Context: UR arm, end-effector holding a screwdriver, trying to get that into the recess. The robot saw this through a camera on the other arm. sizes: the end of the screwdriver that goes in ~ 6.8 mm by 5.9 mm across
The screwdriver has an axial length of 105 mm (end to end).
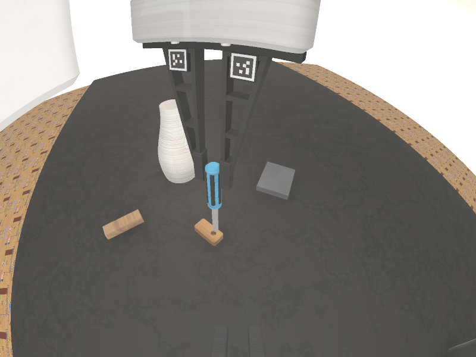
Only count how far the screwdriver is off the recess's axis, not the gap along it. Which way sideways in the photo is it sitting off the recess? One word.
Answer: right

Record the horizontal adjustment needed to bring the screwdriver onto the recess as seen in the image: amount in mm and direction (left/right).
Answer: 3.1 mm left

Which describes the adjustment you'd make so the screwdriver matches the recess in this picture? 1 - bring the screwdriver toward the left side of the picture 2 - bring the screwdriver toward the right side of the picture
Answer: 1

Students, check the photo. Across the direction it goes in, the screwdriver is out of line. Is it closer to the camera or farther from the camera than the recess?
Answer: Closer

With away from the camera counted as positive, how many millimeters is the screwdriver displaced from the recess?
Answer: -3.0 mm
